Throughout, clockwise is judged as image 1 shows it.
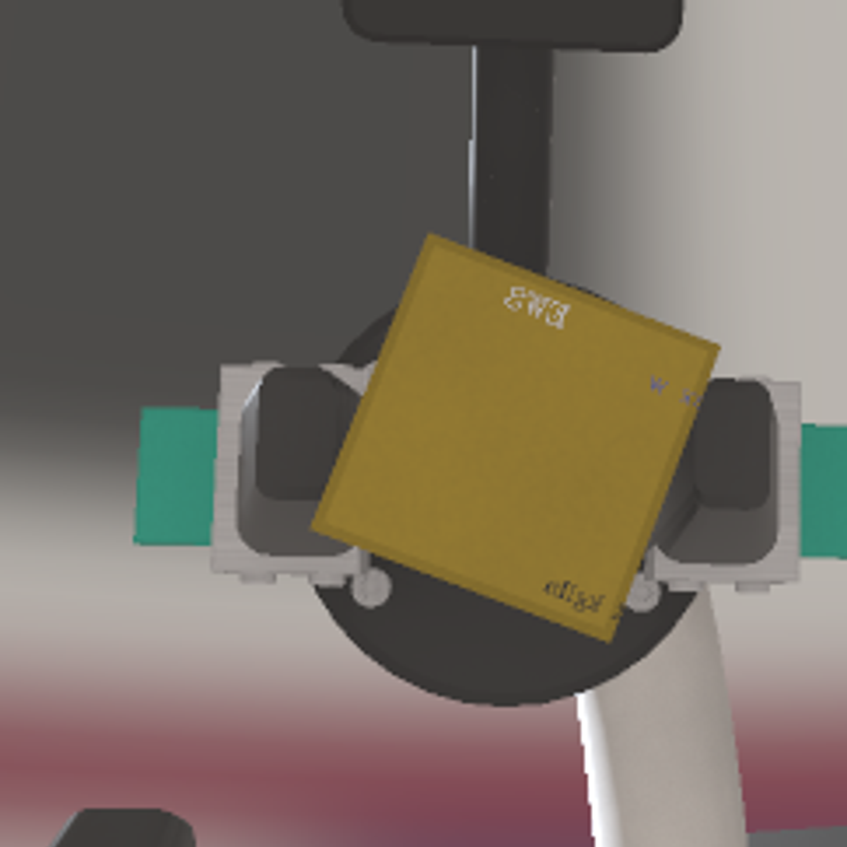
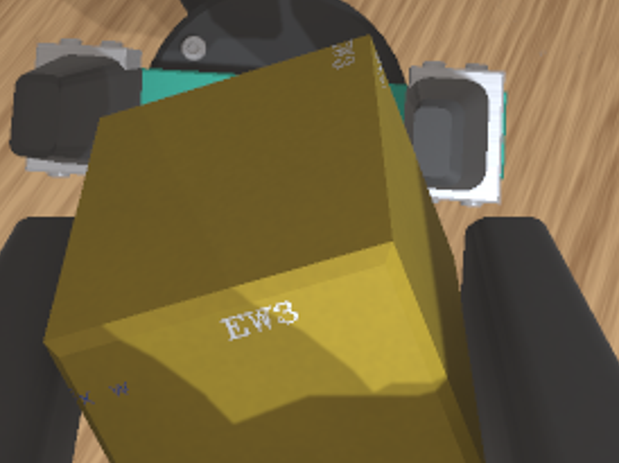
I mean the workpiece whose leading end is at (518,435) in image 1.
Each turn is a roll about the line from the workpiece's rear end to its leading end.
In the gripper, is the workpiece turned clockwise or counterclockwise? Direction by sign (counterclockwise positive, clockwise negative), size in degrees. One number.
-20
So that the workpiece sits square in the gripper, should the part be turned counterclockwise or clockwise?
counterclockwise
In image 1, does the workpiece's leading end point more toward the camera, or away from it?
toward
